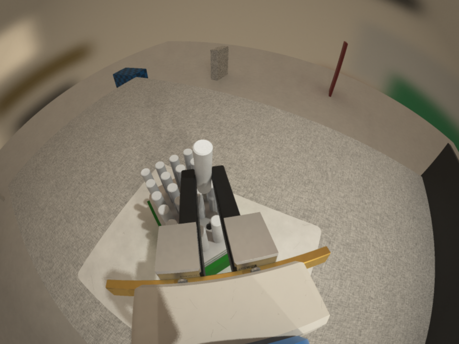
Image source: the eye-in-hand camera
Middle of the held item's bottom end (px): (204, 198)
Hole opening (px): (209, 226)
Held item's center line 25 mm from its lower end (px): (204, 188)
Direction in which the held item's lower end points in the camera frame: [-0.10, 0.51, 0.86]

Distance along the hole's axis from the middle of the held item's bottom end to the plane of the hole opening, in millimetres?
Can't tell exactly from this far: about 75 to 104 mm. A closer look would settle it.
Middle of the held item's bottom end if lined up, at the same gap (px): (205, 200)
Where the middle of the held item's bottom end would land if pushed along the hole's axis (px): (209, 224)
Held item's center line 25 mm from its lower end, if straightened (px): (202, 185)

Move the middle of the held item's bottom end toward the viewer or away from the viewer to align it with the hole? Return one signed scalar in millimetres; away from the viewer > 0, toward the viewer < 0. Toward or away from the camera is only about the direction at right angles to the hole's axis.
-3.1

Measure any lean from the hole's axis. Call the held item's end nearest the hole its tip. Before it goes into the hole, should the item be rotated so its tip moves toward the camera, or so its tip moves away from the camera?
It should be rotated so its tip moves toward the camera.

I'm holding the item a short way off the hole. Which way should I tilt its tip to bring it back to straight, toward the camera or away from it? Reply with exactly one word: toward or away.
toward

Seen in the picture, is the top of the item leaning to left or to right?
right

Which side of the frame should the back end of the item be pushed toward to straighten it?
Left
